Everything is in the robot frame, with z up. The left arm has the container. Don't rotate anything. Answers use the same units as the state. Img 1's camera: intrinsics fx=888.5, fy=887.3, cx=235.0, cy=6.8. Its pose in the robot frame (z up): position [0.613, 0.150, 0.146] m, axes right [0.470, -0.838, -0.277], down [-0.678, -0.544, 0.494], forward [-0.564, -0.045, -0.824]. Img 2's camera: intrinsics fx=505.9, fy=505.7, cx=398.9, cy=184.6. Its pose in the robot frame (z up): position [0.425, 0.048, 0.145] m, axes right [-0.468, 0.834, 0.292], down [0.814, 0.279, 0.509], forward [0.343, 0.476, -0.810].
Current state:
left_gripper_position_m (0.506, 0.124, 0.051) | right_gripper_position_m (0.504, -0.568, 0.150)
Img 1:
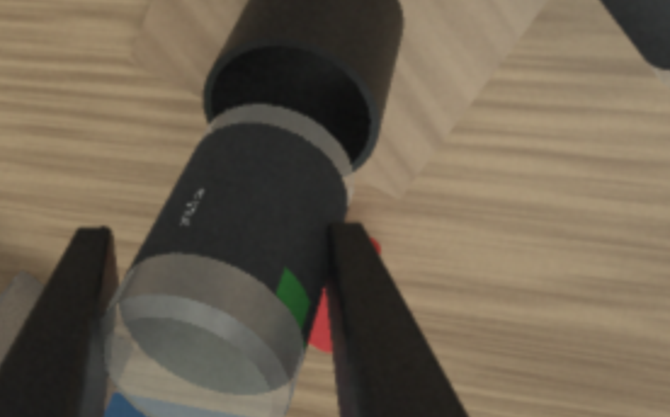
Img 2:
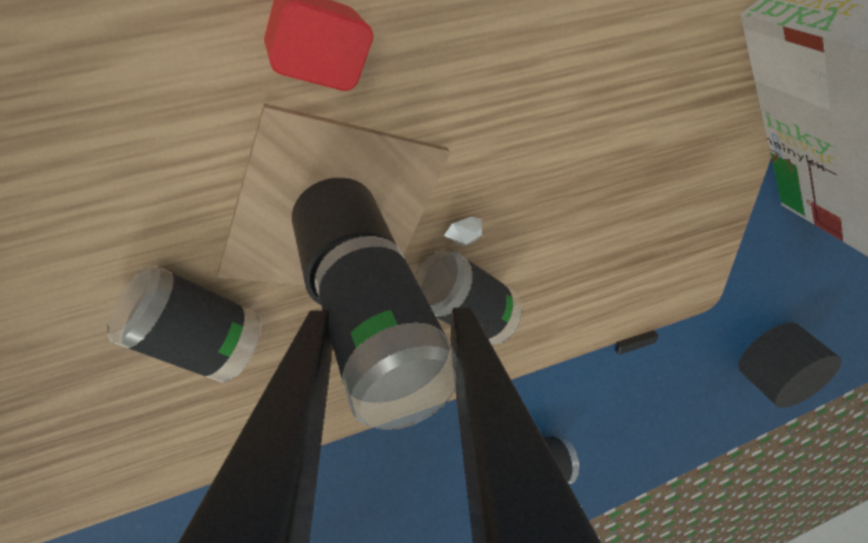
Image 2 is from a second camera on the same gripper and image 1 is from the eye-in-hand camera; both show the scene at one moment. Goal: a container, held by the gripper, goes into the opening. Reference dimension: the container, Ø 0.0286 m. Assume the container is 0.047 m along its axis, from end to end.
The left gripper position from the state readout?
(0.506, 0.124, 0.051)
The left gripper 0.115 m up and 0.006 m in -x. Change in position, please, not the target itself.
(-0.006, 0.000, 0.115)
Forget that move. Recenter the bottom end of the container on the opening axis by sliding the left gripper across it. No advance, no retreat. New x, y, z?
(0.512, 0.127, 0.051)
